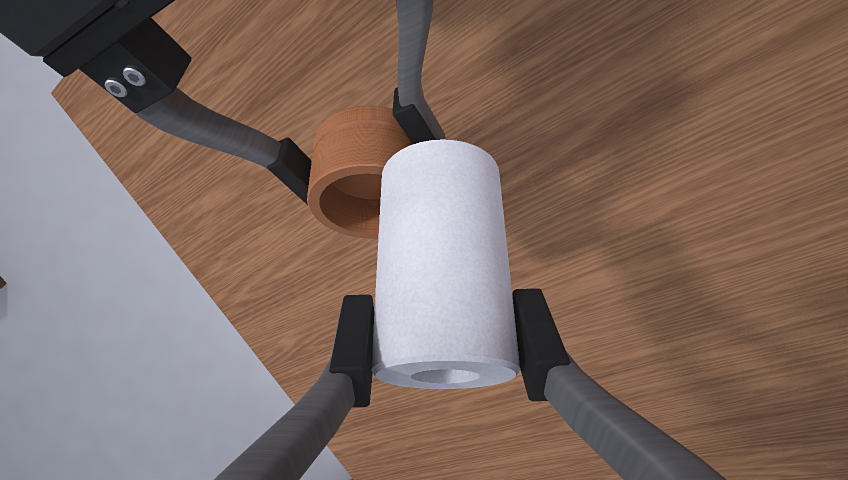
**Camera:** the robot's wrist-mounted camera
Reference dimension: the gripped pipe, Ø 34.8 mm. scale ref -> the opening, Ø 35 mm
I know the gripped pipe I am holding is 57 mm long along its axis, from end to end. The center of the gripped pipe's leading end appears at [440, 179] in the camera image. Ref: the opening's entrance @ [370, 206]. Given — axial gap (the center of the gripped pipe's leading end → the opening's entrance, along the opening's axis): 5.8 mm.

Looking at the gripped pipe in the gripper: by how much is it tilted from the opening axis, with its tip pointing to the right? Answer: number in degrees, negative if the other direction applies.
1.9

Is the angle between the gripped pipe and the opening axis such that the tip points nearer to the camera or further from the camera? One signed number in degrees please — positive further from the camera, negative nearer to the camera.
-2.6

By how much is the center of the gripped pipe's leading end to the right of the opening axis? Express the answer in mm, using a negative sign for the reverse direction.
22

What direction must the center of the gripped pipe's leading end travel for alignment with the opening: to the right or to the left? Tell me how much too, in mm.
Left, 22 mm

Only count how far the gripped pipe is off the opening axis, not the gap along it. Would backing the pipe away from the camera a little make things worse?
No

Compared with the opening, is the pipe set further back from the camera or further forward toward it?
Further forward
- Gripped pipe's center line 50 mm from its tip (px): [444, 346]
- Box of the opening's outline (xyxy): [319, 173, 420, 233]
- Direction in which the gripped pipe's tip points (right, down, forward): [0.01, -0.88, 0.47]
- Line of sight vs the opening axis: 54.1°
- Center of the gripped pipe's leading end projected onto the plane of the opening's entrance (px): [439, 164]
